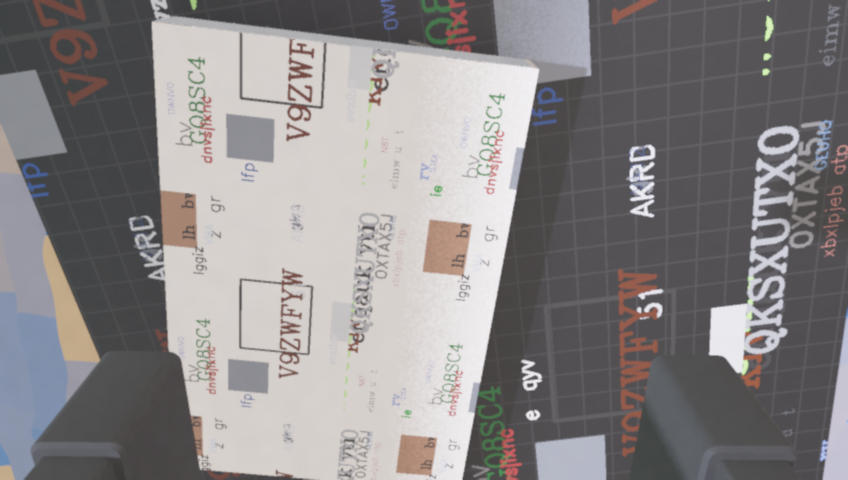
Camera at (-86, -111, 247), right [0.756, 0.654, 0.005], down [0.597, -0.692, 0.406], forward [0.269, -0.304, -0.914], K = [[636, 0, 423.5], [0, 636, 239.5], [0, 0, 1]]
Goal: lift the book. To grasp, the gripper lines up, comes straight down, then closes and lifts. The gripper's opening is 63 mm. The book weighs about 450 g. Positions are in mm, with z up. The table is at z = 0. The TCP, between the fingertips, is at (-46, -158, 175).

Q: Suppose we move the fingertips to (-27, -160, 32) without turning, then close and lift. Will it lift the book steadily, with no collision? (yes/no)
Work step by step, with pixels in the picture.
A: Open fingertips: (367, 188) and (543, 190)
Their height above the table: 32 mm
Way in: clear.
Between the pads: nothing. They close 11 mm short of it.
Answer: no
